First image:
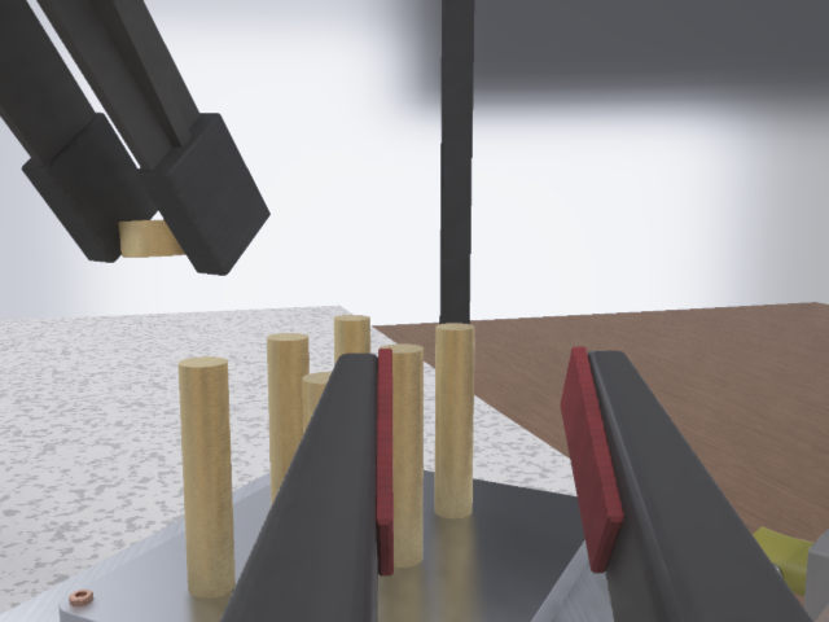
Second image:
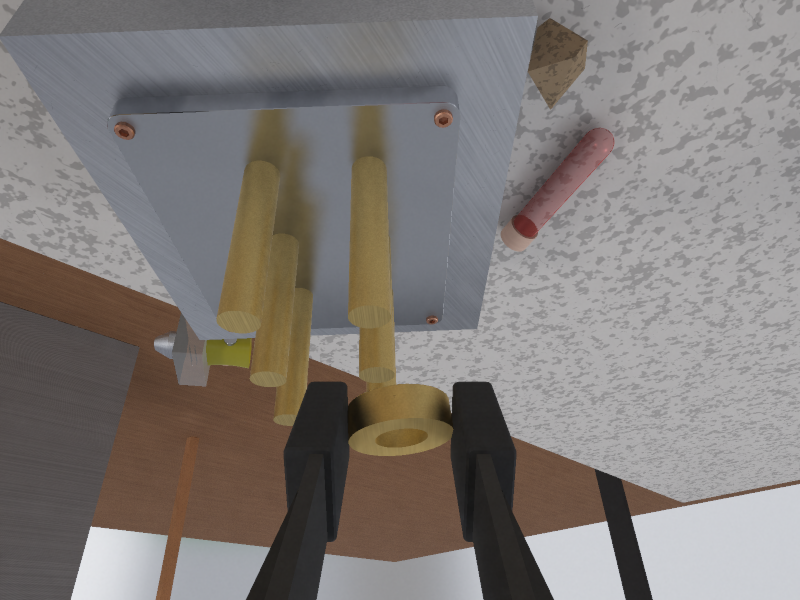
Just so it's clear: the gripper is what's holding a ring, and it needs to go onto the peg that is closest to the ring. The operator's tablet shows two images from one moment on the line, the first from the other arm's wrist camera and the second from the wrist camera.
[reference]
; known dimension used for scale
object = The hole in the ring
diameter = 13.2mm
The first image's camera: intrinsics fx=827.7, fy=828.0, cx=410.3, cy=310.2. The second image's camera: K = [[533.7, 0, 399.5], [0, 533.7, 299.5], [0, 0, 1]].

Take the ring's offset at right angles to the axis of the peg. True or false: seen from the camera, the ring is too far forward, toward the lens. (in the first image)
False
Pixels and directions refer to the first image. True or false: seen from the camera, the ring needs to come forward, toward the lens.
True
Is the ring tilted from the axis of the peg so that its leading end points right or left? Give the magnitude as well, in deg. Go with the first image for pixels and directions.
Right, 3°
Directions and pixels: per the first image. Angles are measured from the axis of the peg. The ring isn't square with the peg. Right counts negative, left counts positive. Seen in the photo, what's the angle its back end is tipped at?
3°
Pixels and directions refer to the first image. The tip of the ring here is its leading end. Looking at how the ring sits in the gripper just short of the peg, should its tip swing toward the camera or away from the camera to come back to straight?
Its tip should swing 3° away from the camera.
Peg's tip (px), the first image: [203, 361]
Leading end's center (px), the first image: [176, 253]
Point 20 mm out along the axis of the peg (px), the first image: [200, 282]
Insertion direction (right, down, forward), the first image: [0.00, 0.99, 0.16]
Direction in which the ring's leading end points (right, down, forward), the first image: [0.06, 0.99, 0.13]
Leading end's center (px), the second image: [398, 405]
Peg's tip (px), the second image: [369, 317]
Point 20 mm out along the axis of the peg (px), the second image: [369, 381]
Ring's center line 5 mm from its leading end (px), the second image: [400, 424]
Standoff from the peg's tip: 26.9 mm
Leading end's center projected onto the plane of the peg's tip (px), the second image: [395, 316]
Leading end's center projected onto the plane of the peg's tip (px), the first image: [181, 358]
